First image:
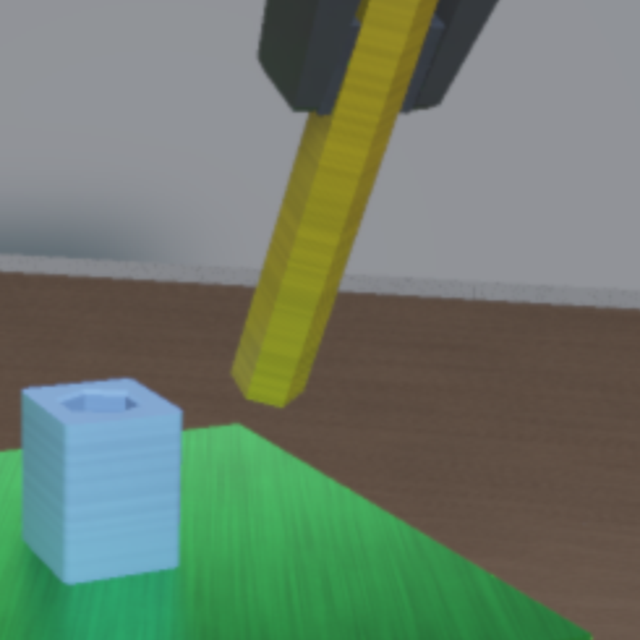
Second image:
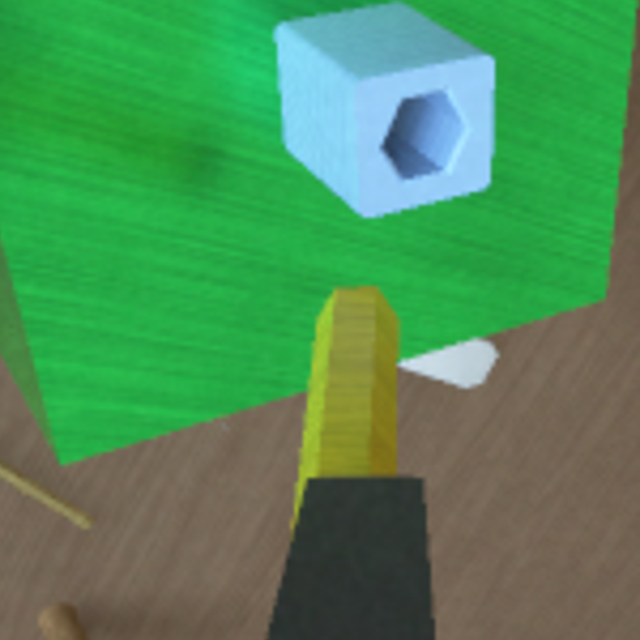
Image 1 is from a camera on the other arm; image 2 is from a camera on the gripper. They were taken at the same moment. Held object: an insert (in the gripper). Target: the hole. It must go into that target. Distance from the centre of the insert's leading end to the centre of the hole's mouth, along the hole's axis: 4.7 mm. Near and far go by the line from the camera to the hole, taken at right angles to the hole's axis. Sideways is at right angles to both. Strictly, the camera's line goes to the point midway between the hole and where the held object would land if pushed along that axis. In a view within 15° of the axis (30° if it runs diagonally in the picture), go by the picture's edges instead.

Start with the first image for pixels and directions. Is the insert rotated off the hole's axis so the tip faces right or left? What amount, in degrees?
10° left
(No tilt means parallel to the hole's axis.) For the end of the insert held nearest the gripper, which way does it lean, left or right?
right
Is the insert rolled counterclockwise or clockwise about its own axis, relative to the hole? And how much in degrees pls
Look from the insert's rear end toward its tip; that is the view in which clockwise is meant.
0°
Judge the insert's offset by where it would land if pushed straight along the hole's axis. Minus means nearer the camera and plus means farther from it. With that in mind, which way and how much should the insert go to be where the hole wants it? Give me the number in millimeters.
+3.1 mm
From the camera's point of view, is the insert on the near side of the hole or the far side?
The near side.
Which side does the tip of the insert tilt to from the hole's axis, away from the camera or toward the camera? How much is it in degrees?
27° away
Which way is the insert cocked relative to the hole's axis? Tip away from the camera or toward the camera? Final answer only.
Away
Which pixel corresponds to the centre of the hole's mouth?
[100, 400]
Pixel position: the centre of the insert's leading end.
[267, 381]
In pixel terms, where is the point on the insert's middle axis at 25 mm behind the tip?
[307, 257]
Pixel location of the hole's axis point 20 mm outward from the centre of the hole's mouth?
[101, 278]
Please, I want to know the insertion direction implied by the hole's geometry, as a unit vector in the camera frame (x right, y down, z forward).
[-0.02, 0.98, 0.20]
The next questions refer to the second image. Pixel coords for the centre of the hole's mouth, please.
[426, 138]
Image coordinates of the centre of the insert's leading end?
[358, 318]
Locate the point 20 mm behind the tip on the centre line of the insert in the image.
[352, 394]
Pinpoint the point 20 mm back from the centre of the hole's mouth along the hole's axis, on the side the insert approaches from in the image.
[502, 194]
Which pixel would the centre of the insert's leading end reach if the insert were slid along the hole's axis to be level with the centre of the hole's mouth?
[343, 303]
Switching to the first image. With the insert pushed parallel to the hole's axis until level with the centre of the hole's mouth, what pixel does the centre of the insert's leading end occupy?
[266, 410]
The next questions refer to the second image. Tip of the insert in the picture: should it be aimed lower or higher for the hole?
lower
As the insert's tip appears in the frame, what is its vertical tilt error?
Tip tilted up
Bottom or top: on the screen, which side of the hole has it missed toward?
bottom
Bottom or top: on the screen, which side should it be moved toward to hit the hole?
top
